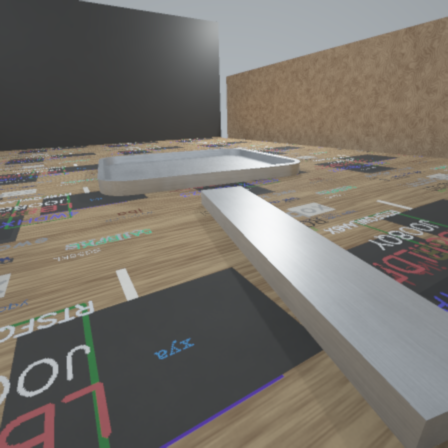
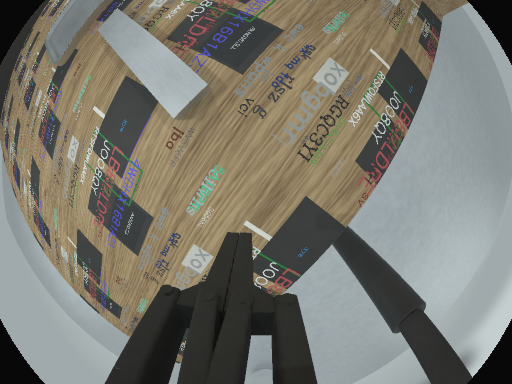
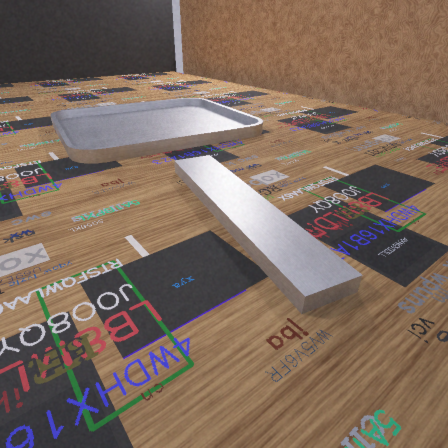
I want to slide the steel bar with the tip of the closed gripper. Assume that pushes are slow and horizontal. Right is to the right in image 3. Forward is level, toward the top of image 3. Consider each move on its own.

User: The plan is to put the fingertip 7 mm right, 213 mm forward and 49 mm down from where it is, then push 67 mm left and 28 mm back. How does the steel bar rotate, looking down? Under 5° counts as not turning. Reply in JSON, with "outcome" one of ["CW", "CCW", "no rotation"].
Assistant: {"outcome": "CW"}

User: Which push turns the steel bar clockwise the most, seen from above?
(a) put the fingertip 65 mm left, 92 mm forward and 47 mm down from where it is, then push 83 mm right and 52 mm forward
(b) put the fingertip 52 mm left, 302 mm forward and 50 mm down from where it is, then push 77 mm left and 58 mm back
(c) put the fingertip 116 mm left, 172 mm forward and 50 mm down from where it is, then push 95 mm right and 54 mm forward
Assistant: (c)

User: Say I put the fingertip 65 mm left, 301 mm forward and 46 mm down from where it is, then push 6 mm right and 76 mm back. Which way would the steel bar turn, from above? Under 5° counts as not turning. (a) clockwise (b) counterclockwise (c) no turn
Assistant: b

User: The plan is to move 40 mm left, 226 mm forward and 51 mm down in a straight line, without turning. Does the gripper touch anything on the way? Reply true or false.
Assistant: true

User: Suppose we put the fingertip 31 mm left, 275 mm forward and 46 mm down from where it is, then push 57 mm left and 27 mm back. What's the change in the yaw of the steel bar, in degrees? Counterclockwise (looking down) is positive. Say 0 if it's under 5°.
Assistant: 17

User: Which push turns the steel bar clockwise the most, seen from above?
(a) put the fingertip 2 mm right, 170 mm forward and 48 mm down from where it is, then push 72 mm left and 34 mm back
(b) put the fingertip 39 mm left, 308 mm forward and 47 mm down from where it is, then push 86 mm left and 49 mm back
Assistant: (a)

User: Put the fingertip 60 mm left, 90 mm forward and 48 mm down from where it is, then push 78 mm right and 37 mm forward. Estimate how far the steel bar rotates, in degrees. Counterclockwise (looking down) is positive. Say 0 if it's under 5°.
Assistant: 26

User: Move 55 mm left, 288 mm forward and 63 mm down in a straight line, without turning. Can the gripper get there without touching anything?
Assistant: No.
